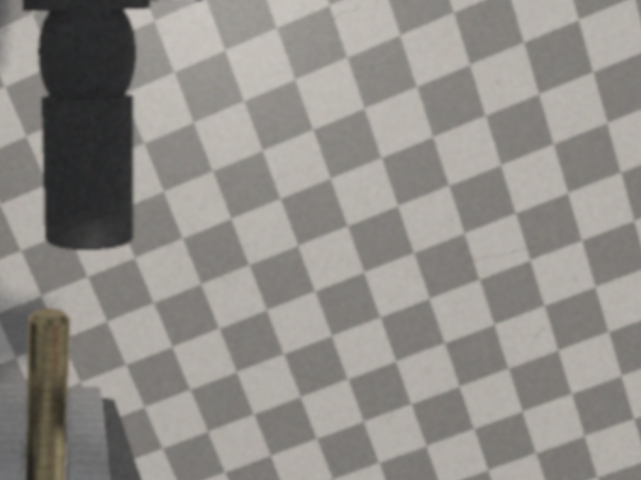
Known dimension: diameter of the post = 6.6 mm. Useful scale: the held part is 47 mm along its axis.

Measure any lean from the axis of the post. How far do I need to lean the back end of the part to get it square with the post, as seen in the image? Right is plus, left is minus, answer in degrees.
3°
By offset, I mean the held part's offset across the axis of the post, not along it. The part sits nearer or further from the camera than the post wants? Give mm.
Nearer, 21.2 mm.
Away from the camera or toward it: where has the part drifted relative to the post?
Toward it
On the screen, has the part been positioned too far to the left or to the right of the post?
It has been positioned too far to the right.
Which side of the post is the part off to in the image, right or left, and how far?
Right, 5.2 mm
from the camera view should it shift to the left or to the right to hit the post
to the left
